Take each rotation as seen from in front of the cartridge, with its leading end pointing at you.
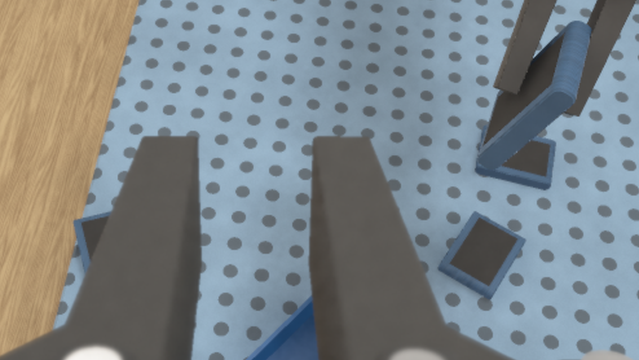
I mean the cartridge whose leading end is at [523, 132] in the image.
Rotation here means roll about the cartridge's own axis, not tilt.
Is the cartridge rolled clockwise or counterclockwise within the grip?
clockwise
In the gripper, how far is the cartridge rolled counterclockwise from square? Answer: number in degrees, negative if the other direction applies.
-15
